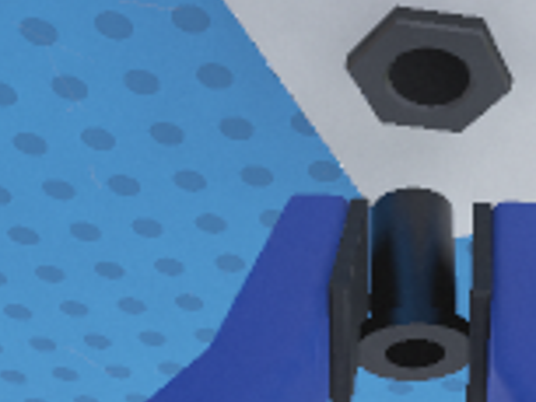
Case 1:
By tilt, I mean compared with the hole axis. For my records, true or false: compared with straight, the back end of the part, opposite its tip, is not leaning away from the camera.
False

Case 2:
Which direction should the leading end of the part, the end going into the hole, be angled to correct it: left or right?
right

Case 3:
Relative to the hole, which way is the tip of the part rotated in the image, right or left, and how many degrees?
Left, 5 degrees

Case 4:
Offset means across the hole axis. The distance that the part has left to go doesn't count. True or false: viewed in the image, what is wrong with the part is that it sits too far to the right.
False

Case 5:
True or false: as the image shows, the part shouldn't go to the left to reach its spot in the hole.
True
